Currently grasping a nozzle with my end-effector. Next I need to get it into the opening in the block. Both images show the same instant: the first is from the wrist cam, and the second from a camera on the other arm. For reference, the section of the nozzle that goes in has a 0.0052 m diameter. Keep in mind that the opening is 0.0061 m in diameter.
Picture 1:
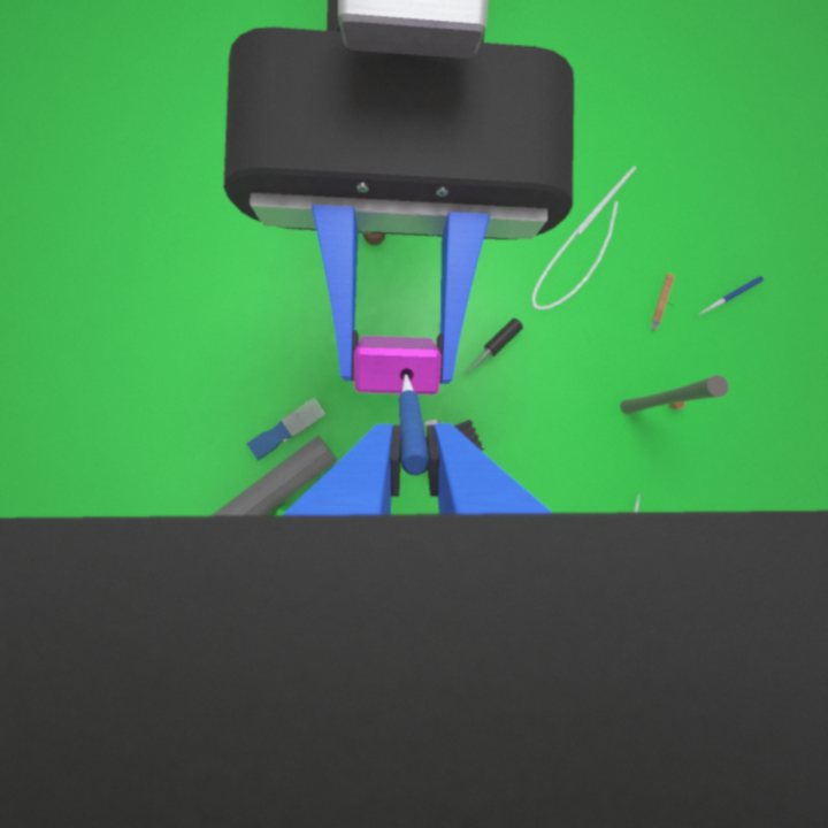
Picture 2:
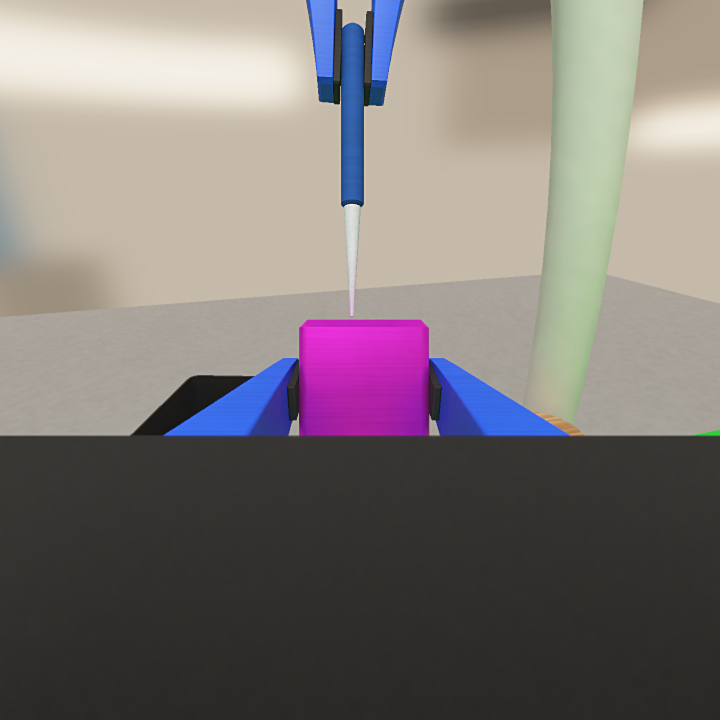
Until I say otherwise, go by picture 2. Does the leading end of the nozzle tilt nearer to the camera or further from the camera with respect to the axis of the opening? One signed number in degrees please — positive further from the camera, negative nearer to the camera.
0
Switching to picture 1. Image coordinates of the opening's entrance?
(406,375)
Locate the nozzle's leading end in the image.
(406,376)
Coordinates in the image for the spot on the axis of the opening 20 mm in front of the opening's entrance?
(408,387)
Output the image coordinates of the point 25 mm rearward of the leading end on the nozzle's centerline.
(407,392)
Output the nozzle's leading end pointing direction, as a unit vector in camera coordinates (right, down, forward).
[-0.04, -0.33, 0.94]
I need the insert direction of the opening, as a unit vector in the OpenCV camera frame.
[-0.04, -0.33, 0.94]
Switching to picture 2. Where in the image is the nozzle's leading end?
(351,316)
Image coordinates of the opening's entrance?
(350,322)
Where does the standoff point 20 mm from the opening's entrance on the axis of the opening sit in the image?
(350,257)
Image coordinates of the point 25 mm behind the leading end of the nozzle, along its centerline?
(352,234)
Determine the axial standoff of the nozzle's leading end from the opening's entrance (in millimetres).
2.0
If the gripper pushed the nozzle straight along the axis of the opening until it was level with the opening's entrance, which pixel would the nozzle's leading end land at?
(351,322)
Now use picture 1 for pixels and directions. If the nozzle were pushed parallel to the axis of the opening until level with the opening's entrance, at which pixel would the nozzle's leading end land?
(405,374)
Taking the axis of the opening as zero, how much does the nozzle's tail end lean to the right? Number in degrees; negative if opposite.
0
